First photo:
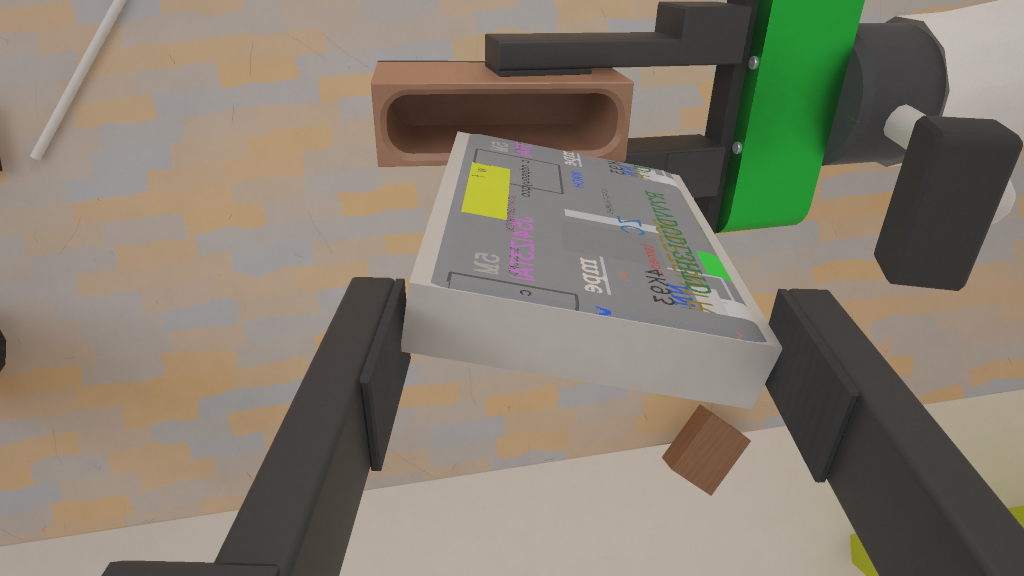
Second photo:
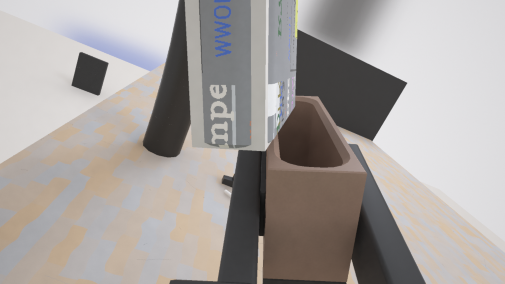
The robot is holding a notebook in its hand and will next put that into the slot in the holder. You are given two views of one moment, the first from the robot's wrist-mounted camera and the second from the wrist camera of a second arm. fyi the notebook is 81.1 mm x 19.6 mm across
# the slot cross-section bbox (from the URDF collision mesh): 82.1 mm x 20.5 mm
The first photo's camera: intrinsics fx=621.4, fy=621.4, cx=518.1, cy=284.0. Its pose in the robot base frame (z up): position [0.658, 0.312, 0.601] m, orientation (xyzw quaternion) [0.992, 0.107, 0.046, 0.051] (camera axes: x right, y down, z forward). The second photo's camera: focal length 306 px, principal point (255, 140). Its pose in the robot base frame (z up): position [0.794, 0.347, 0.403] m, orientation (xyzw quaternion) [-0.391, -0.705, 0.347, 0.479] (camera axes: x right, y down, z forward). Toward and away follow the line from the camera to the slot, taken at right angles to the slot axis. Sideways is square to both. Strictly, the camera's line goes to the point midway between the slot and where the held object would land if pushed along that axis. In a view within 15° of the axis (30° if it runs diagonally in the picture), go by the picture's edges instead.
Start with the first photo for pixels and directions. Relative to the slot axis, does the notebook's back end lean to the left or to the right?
Left
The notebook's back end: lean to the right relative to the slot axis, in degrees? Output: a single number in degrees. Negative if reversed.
-8
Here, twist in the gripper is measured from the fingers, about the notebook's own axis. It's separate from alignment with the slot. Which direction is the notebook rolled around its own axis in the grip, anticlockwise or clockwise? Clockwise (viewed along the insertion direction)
Clockwise
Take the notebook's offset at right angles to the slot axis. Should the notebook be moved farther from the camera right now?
No
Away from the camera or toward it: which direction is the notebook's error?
Away from the camera.
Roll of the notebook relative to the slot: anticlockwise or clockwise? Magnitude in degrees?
Clockwise, 10 degrees
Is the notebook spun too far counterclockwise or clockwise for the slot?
Clockwise
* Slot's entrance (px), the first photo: (505, 124)
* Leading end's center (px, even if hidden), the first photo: (565, 177)
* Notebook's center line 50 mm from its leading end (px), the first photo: (575, 238)
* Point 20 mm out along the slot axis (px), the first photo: (513, 140)
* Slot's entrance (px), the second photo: (301, 121)
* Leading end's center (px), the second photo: (259, 120)
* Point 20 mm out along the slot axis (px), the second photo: (305, 73)
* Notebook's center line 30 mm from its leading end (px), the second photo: (260, 31)
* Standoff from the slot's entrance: 6.5 mm
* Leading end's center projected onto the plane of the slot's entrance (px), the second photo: (259, 137)
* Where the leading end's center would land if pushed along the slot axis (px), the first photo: (562, 171)
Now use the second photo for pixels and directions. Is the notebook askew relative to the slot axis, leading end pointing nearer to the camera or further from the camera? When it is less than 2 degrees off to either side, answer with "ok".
Nearer
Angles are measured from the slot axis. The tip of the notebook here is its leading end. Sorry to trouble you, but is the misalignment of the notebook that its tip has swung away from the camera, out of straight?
No
